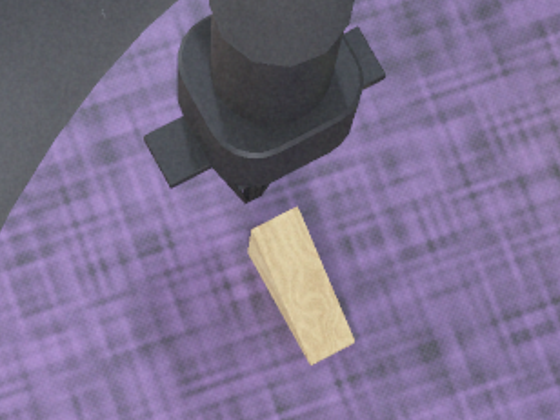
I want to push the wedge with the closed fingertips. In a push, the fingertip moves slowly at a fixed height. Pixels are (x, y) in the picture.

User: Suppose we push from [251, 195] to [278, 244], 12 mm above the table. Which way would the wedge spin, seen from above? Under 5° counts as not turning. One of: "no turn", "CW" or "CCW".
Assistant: no turn

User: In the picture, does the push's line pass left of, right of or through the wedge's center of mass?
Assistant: Through it
